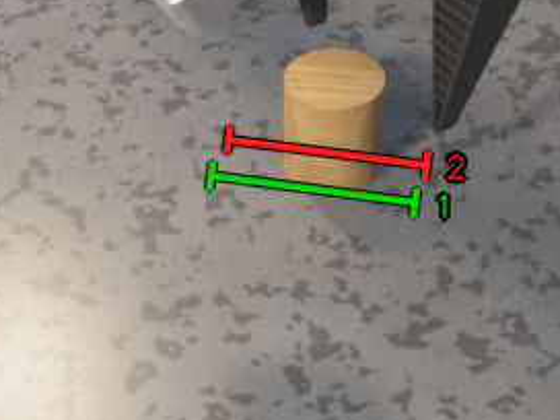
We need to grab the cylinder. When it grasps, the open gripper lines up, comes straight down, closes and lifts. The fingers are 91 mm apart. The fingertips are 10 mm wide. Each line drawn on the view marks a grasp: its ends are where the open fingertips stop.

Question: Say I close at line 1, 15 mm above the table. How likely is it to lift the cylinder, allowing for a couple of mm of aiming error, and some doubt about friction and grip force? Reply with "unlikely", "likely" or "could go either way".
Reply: unlikely
